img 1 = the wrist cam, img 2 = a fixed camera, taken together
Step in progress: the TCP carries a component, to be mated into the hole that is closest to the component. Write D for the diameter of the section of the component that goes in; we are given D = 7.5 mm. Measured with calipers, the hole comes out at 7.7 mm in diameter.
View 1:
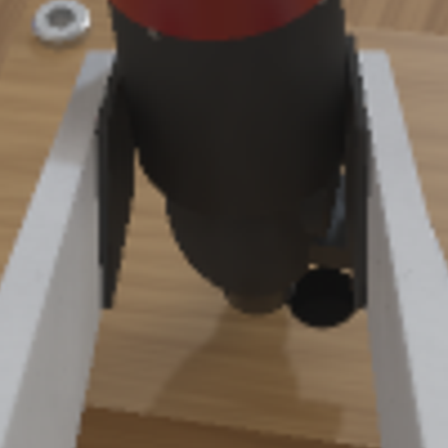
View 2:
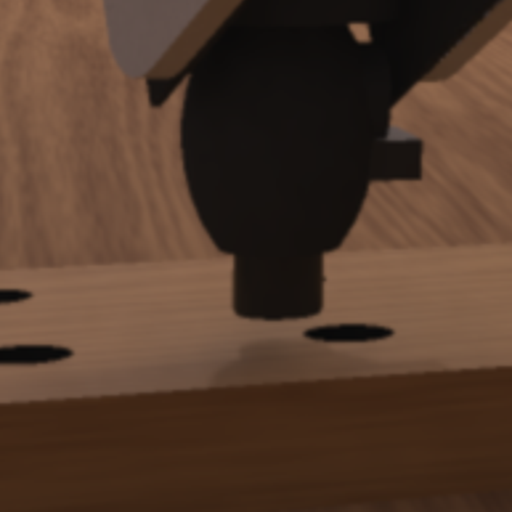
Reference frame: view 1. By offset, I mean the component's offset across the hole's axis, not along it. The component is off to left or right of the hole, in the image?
Left
